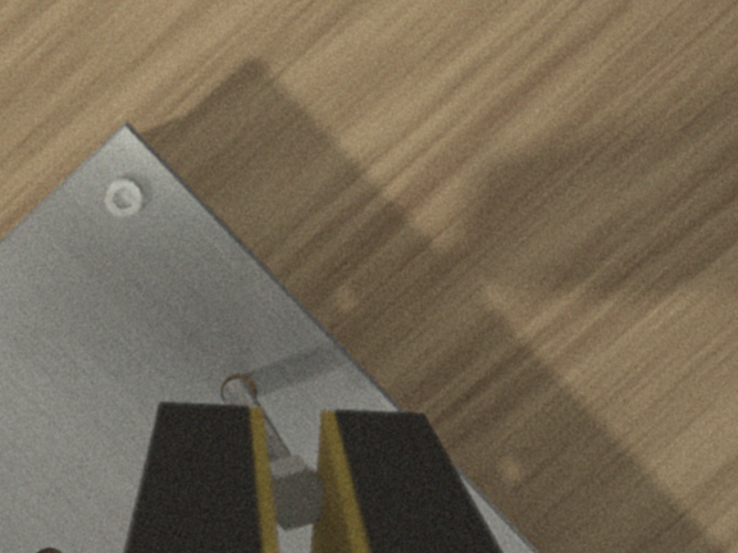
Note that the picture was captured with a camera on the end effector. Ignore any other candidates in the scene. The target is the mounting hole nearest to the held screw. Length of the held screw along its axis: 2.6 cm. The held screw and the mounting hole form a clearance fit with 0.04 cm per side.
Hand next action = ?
Tilt the held screw's rear end 8 degrees left and 3 degrees farther from the camera, pivoting on its tip. Then push it straight in.
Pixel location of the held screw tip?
(236, 392)
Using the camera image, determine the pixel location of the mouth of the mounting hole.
(239, 391)
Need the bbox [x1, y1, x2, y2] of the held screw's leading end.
[222, 378, 250, 406]
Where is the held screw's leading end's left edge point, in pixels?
(222, 394)
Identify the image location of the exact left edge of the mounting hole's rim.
(221, 393)
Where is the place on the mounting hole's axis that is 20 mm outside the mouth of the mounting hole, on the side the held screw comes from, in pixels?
(250, 485)
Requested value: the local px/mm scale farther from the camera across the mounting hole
9.3
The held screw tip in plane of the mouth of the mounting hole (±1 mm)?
yes
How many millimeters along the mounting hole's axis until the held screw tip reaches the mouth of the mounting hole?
0.3 mm
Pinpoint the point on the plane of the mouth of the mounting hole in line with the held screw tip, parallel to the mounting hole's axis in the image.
(236, 391)
